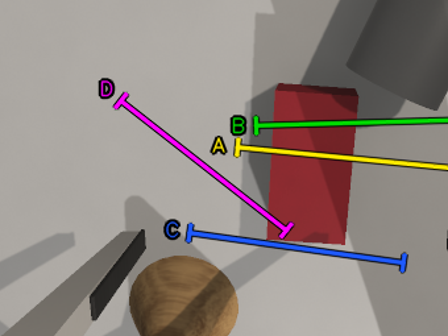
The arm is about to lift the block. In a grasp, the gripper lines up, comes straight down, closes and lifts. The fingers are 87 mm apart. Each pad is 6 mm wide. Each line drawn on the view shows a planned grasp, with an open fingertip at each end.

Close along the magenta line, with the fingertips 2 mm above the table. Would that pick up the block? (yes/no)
no
